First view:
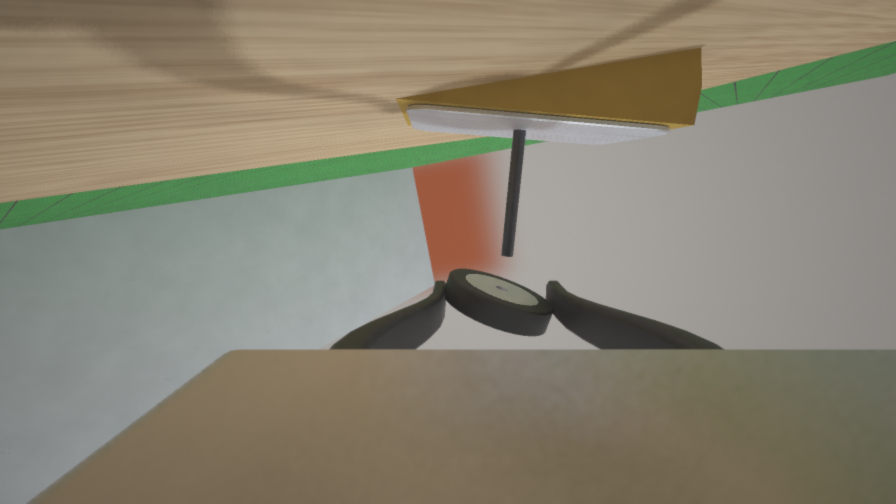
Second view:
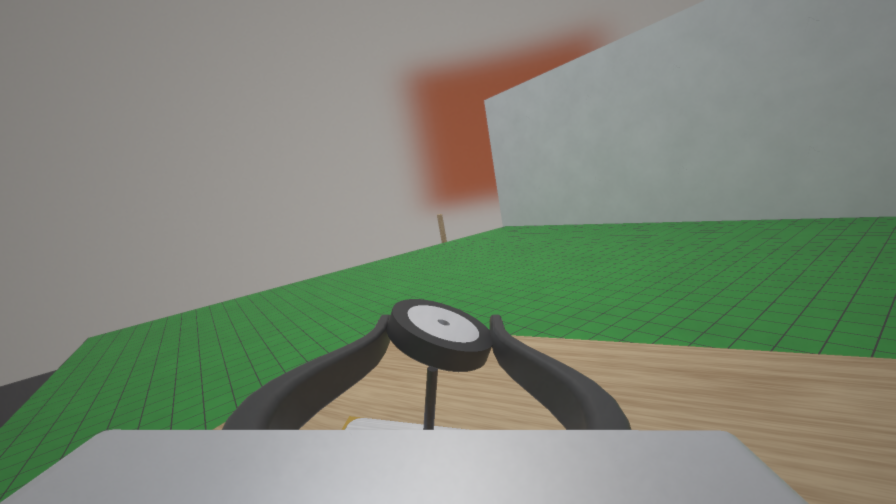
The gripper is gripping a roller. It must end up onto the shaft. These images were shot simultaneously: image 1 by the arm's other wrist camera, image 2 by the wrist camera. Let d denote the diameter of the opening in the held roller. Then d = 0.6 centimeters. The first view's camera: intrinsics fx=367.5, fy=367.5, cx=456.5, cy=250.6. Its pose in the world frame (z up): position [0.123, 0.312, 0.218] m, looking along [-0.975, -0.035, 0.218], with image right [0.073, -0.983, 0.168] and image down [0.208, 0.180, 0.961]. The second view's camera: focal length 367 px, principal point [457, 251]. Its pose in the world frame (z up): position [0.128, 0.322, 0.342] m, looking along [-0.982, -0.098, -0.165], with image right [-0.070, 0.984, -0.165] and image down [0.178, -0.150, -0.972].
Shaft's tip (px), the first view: [507, 255]
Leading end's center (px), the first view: [501, 288]
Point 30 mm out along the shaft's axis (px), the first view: [500, 318]
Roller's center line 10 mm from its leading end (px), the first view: [494, 308]
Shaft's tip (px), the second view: [432, 368]
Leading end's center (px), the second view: [437, 342]
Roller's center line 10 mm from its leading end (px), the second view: [443, 322]
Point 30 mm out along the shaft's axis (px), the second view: [436, 309]
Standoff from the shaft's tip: 15 mm
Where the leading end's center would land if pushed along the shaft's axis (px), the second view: [435, 371]
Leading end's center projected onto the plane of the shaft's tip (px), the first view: [504, 256]

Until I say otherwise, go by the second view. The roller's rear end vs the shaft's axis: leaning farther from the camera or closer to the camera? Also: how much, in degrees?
1° closer

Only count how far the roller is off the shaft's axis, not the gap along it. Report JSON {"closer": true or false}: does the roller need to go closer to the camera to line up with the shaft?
{"closer": false}

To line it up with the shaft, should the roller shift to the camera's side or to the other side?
the other side

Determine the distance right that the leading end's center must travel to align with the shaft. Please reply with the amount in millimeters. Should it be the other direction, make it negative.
-1

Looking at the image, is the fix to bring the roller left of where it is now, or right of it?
The fix is to bring it left.

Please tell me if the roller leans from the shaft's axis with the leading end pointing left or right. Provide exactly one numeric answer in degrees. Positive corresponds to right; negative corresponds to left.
-14

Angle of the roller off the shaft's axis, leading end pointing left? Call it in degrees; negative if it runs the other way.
14

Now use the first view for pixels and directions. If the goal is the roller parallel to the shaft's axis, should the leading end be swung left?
Yes

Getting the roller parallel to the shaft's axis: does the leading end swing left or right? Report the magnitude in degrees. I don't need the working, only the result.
14° left
